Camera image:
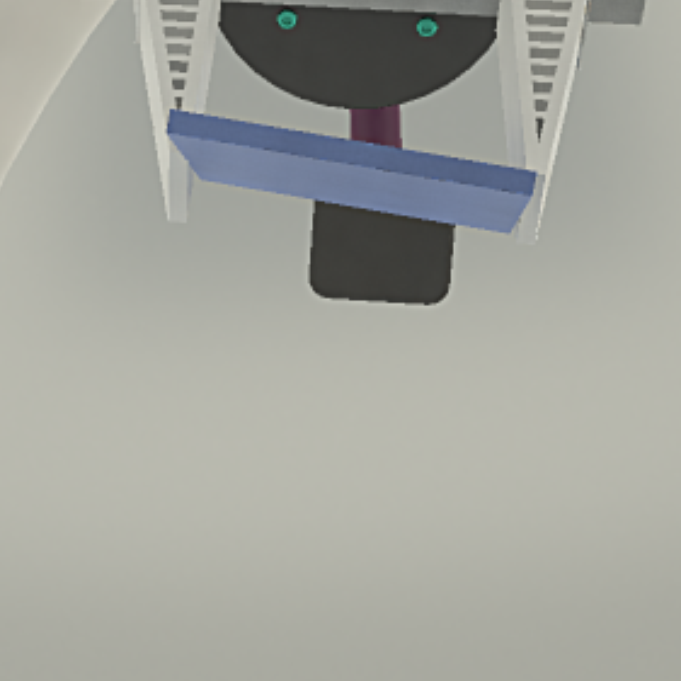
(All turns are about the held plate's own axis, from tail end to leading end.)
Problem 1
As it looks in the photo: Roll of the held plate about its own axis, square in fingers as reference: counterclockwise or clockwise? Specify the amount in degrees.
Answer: Clockwise, 7°
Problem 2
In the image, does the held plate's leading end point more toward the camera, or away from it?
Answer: Toward
